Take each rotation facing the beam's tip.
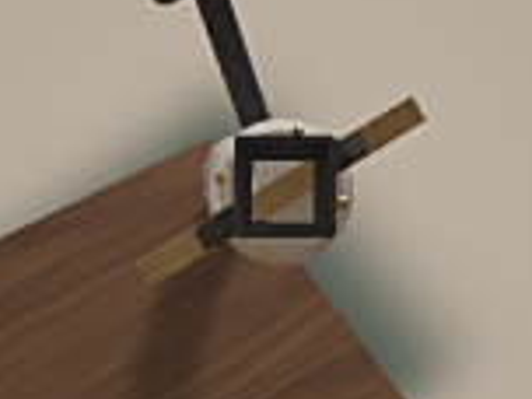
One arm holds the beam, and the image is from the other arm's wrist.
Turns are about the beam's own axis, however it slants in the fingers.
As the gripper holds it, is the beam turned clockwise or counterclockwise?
Clockwise
